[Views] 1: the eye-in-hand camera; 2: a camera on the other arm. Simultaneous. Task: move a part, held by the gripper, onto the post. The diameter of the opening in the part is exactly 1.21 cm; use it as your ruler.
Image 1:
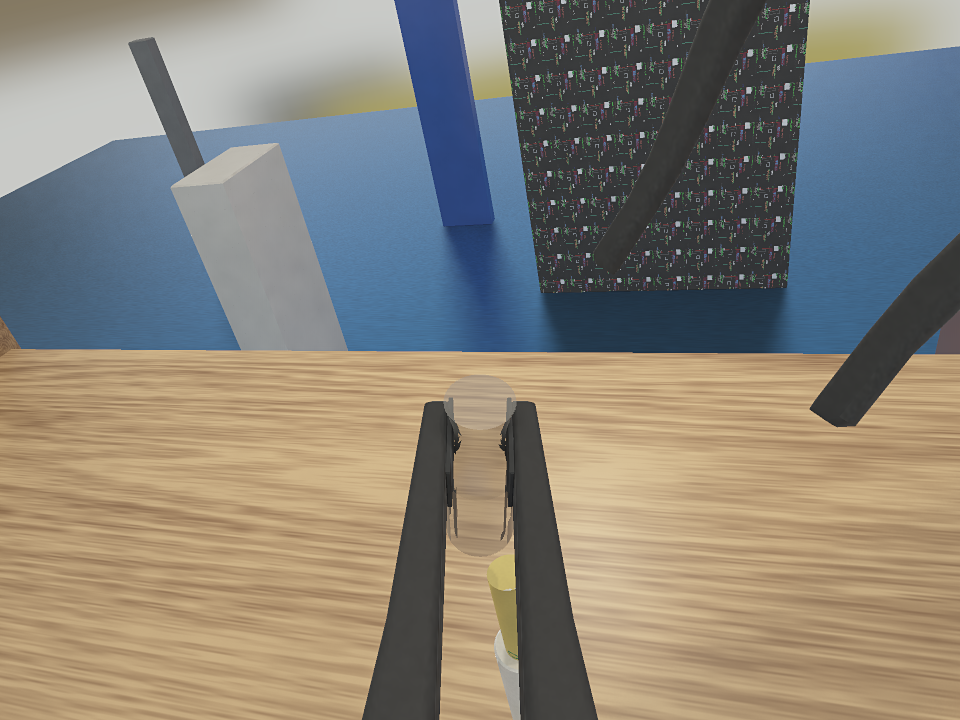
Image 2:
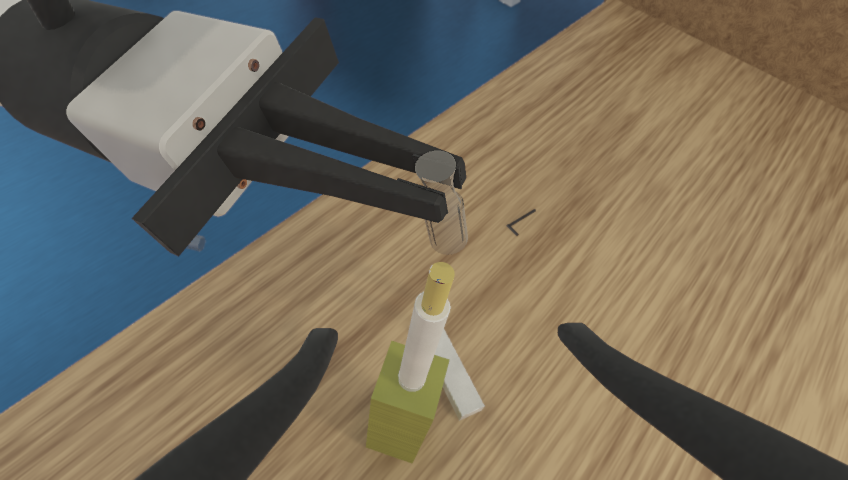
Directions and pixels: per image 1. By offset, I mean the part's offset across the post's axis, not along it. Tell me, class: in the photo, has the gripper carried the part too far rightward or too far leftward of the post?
It has carried it too far leftward.

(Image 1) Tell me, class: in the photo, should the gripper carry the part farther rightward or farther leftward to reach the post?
It should carry it farther rightward.

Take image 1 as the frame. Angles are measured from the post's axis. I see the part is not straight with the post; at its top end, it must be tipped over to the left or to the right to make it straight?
It must be tipped to the left.

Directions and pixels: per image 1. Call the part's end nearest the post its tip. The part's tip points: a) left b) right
a

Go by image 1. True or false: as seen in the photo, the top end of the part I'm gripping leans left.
False

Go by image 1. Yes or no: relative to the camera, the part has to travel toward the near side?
No

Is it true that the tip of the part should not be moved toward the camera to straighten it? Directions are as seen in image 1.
No
